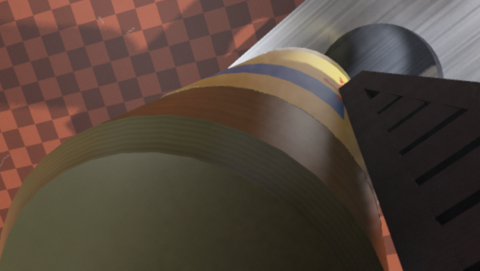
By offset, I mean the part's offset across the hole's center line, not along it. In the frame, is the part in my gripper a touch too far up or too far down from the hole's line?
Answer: down

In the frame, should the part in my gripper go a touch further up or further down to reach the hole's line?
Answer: up

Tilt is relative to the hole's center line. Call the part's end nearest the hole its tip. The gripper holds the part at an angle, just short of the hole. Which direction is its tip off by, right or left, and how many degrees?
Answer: Right, 3 degrees

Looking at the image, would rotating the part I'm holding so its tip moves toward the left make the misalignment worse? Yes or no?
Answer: No

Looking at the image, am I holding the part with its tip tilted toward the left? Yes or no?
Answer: No

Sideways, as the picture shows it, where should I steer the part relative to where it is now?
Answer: Further right

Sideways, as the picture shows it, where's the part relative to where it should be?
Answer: Too far left

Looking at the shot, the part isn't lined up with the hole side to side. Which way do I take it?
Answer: Right

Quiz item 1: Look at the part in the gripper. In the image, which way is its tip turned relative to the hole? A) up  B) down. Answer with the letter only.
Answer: B

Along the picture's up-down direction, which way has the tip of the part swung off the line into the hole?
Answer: Downward

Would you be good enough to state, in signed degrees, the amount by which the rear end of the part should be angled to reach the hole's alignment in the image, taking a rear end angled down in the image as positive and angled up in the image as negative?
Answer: +2°
